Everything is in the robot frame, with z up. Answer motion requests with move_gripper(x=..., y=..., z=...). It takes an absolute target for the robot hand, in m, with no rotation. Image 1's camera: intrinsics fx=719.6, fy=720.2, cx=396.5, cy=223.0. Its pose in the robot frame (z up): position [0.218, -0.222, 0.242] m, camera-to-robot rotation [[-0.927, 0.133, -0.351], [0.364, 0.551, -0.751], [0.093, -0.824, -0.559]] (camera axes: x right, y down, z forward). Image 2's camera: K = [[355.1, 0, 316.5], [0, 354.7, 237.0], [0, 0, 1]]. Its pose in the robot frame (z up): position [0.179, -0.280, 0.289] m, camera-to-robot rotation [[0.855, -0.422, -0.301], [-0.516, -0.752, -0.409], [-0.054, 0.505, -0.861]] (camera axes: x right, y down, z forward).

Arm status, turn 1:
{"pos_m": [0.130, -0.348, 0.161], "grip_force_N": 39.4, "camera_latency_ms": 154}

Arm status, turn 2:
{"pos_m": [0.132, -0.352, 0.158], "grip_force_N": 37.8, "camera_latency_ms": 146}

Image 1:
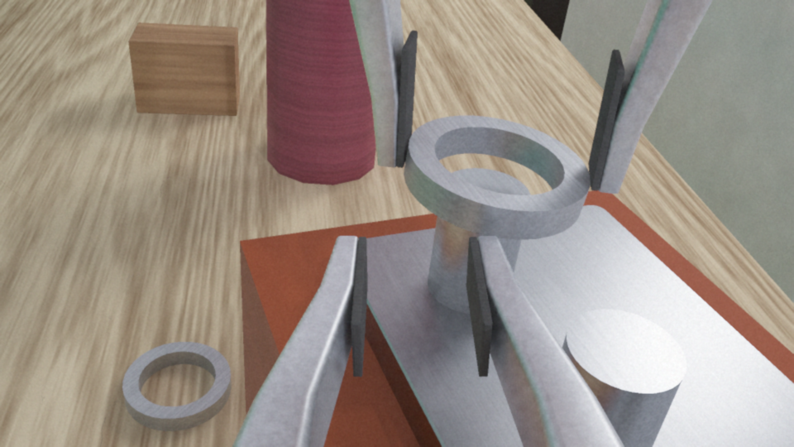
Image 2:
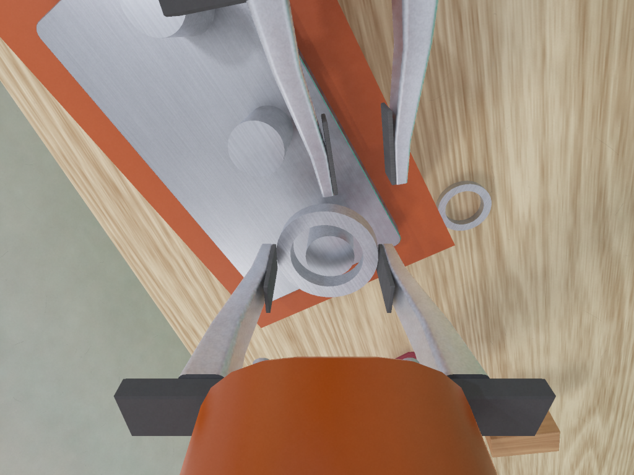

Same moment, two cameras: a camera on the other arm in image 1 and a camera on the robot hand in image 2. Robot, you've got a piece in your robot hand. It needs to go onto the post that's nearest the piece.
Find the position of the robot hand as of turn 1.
[0.130, -0.348, 0.161]
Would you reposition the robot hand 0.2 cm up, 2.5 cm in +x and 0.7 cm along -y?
move_gripper(x=0.157, y=-0.359, z=0.160)
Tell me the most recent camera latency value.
146 ms
